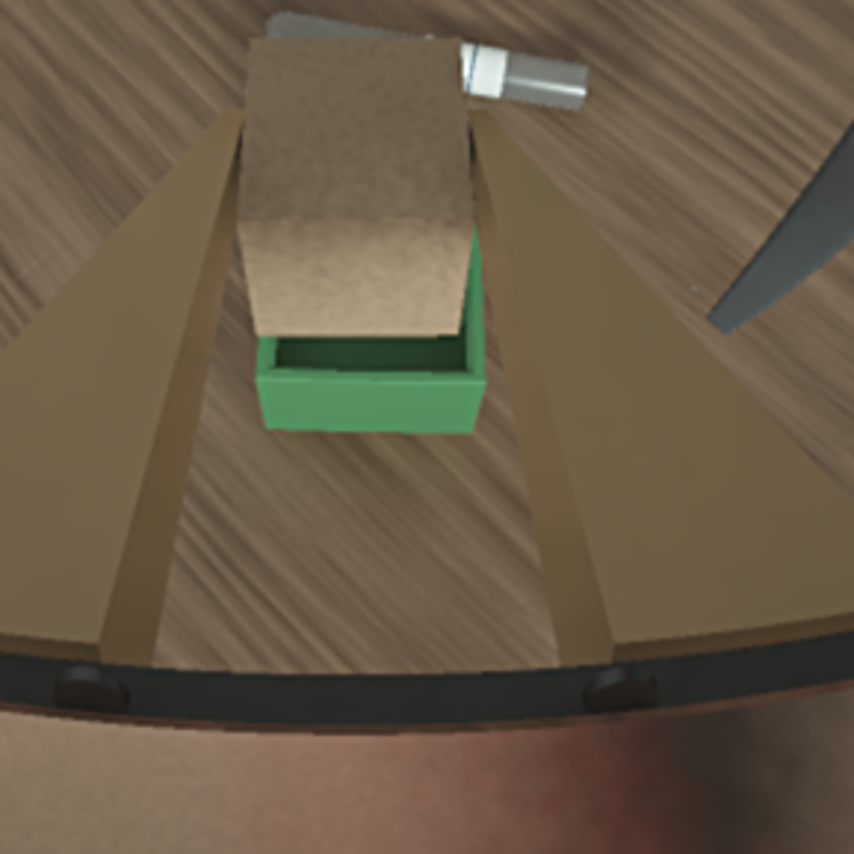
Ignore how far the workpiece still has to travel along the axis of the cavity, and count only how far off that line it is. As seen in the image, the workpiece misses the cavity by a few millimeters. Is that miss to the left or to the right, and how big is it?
To the left, 2.9 mm
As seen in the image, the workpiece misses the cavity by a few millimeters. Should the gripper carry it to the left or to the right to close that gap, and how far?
To the right, 2.9 mm
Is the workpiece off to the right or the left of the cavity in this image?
The left
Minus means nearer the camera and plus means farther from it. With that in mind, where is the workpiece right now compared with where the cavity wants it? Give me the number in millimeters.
-4.0 mm
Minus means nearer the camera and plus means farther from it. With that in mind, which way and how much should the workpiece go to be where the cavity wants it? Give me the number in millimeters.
+4.0 mm
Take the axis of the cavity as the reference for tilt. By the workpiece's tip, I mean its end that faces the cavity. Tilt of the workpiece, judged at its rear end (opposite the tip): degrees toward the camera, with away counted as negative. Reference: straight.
-3°
